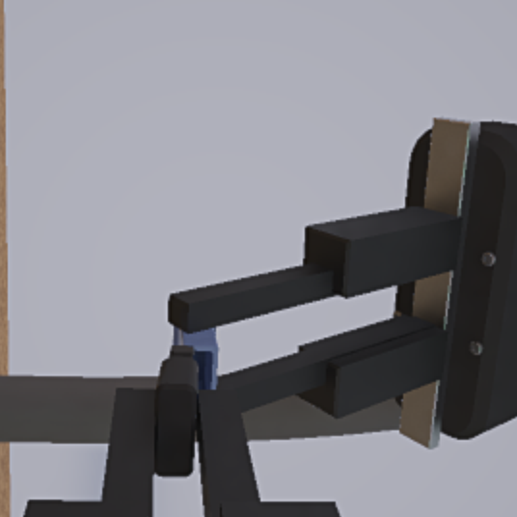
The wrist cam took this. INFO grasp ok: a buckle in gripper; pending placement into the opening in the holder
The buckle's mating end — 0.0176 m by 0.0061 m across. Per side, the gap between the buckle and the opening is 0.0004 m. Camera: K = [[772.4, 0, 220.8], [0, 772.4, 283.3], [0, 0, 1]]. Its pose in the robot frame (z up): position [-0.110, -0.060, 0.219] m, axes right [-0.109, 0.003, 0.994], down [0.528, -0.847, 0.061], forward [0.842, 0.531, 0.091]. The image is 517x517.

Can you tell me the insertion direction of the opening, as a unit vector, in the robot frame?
[0.65, 0.76, -0.03]

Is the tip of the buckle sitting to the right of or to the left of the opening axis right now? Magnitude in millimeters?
Left, 4.5 mm

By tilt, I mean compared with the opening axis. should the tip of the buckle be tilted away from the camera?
no

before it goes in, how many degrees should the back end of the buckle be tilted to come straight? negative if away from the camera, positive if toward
-8°

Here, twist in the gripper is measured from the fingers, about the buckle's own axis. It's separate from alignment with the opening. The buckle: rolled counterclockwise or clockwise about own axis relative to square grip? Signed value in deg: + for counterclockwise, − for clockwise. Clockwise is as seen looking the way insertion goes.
0

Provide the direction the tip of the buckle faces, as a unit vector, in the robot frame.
[0.73, 0.68, 0.06]

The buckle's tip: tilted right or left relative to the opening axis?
Right

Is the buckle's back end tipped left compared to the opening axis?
Yes

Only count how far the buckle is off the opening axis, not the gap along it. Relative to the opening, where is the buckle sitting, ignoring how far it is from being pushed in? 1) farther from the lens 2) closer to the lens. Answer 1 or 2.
2

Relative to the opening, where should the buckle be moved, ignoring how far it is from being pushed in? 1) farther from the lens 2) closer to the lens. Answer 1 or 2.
1
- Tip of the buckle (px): [181, 373]
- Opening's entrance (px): [199, 381]
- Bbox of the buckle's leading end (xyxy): [168, 345, 193, 402]
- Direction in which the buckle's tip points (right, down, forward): [-0.02, -0.19, 0.98]
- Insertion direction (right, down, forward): [-0.10, -0.30, 0.95]
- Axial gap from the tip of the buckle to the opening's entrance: 1.3 mm
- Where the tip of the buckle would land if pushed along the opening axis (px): [181, 371]
